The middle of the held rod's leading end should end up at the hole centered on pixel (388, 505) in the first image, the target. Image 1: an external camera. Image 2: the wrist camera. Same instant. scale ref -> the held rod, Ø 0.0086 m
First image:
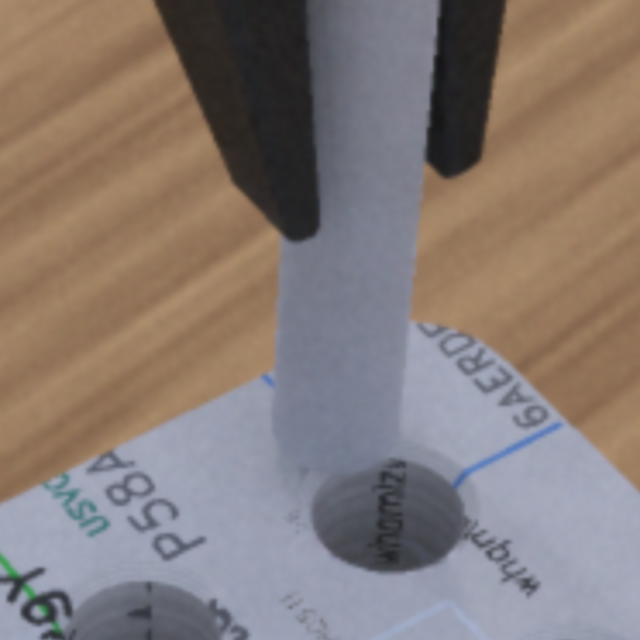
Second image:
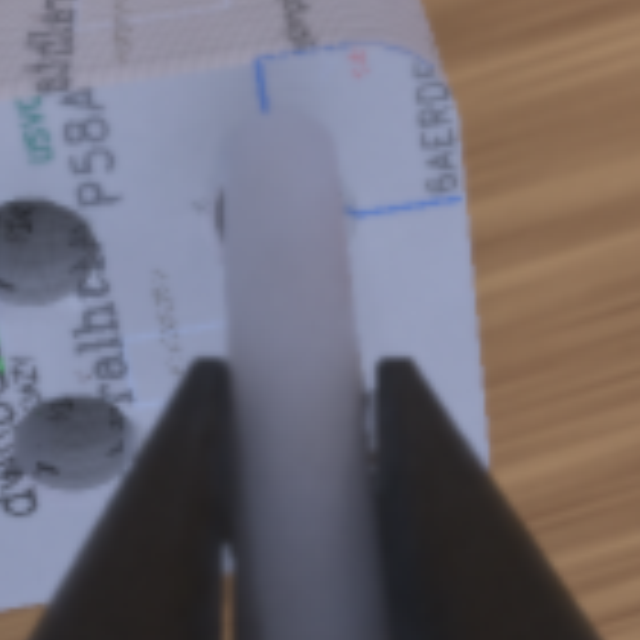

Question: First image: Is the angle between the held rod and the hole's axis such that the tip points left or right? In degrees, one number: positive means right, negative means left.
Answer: -1
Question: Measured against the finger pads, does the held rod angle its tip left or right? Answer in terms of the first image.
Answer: left
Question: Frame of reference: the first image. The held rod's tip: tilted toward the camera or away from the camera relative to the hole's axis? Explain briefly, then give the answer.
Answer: Tip at [334, 432]
30 mm back along its center line: [356, 129]
If it were straight, that would be at [351, 95]
The difference has a component of 31.9 px toward the camera
At about 11.01 px/mm, that's 31.9 / 11.01 = 2.9 mm
Its back end leans asin(2.9 / 30) = 6° that way, so its tip points away from the camera
So: away
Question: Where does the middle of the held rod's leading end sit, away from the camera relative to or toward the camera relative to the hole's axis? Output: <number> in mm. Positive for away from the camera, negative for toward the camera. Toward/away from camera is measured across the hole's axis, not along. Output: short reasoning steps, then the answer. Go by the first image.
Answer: The first image: tip at [334, 432], hole at [388, 505]
The second image: tip at [279, 147], hole at [280, 221]
Let g be the gap along the axis, d the offset away from the first image's camera, and s the offset to the right in the first image
s ≈ -3.8 mm
In the first image it looks 4.7 mm out along the axis: 0.68 g + 0.74 d + 0.01 s = 4.7
In the second image it looks -5.4 mm out along the axis: 0.6 g - 0.64 d + 0.49 s = -5.4
Solving: g = 0.5 mm, d = 6.0 mm
So: +6.0
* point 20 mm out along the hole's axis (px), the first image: [402, 289]
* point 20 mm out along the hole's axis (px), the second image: [305, 405]
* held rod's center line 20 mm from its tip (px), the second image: [292, 346]
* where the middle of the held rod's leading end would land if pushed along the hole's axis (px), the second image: [278, 144]
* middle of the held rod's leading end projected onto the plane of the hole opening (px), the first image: [334, 436]
